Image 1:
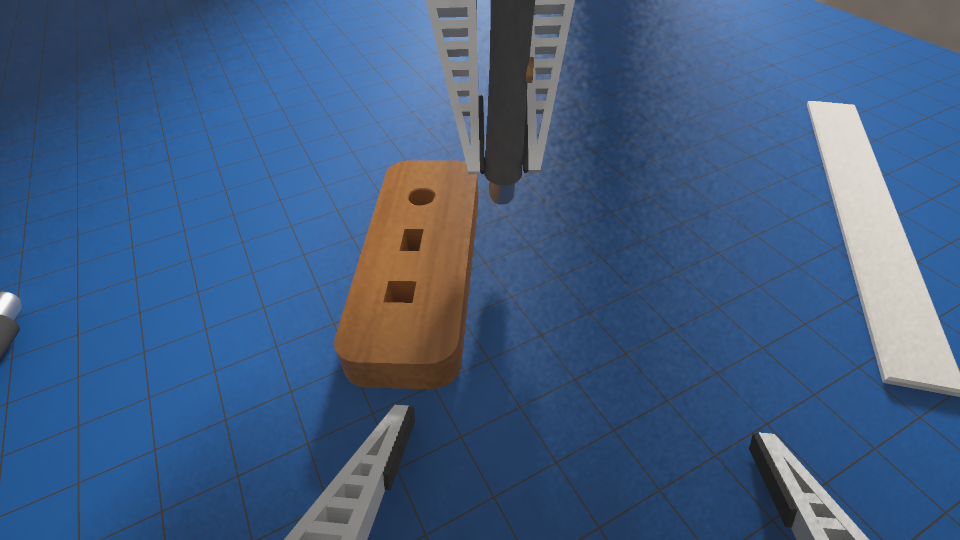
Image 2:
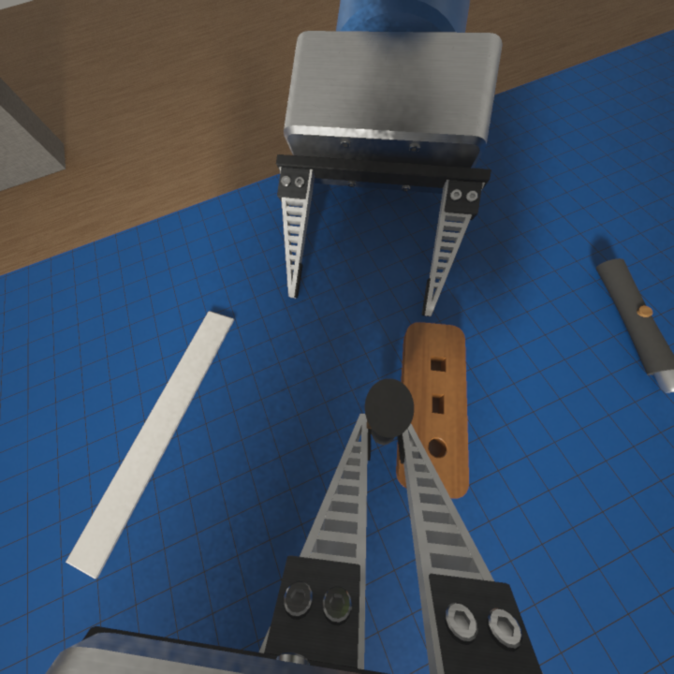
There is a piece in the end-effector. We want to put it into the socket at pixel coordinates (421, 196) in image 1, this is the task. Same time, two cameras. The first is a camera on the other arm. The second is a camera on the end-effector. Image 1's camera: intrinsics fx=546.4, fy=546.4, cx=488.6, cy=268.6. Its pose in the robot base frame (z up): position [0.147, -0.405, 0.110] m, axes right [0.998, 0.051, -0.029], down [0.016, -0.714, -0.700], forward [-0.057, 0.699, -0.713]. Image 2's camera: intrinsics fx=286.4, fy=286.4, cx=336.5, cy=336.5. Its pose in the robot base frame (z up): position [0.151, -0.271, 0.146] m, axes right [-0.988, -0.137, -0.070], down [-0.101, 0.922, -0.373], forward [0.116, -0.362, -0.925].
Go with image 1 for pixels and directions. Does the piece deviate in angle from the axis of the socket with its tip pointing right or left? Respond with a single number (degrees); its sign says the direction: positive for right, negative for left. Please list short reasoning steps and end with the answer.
Tip at (501,198)
50 mm back along its center line: (511,18)
If it were straight, that would be at (498,19)
The difference has a component of 13.3 px right
At about 4.51 px/mm, that's 13.3 / 4.51 = 2.9 mm
Its rear end leans asin(2.9 / 50) = 3° that way, so its tip points left
Answer: -3
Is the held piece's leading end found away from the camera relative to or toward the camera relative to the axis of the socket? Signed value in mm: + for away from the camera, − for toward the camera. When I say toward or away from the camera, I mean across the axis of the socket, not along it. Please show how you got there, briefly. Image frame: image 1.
Image 1: tip at (501,198), socket at (421,196)
Image 2: tip at (383,430), socket at (437,447)
Let g be the gap along the axis, d the offset away from image 1's camera, and s the offset to the right in image 1
s ≈ 23.2 mm
In image 1 it looks -3.6 mm out along the axis: 0.79 g + 0.6 d - 0.05 s = -3.6
In image 2 it looks -8.5 mm across the axis (down is positive): 1.0 d - 0.05 s = -8.5
Solving: g = 2.5 mm, d = -7.3 mm
Answer: -7.3
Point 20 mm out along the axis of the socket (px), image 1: (412,137)
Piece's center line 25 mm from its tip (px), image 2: (384,425)
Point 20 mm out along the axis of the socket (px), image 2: (451,446)
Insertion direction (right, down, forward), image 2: [0.07, 0.37, 0.93]
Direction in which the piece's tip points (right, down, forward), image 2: [0.13, 0.37, 0.92]
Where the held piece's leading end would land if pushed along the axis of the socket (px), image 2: (382,430)
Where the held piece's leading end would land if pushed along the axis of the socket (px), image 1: (501,205)
